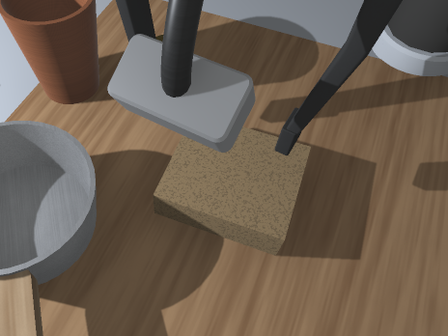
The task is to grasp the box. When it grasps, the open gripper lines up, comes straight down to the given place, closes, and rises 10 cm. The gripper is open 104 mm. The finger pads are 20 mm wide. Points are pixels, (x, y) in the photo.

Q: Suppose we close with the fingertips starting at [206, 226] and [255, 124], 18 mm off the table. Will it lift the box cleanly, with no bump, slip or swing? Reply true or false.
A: true
